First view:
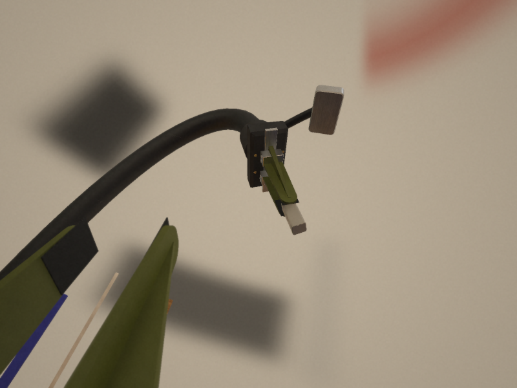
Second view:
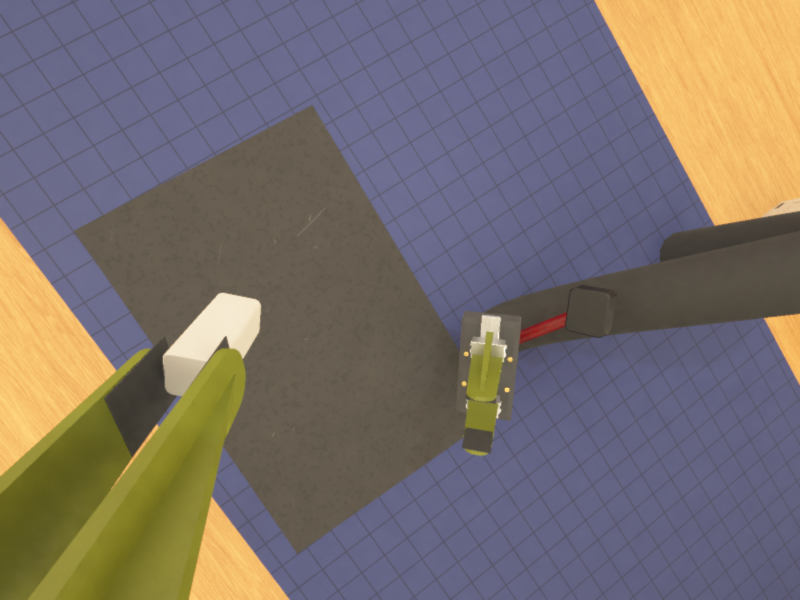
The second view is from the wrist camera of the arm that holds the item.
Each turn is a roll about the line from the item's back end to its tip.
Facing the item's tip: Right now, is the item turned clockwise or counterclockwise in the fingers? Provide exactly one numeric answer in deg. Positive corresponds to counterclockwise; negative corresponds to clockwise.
13
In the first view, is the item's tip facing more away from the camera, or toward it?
toward
